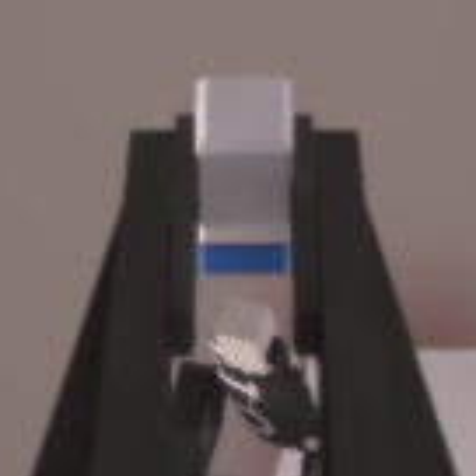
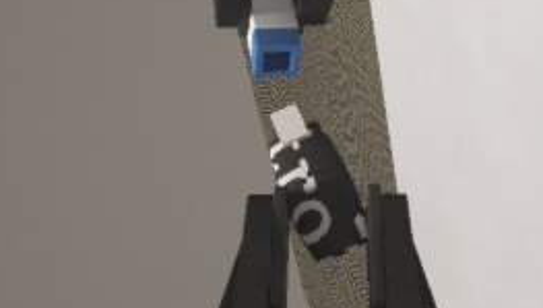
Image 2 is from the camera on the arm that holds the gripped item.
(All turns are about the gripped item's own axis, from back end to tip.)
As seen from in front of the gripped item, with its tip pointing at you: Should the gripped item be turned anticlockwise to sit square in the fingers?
Yes
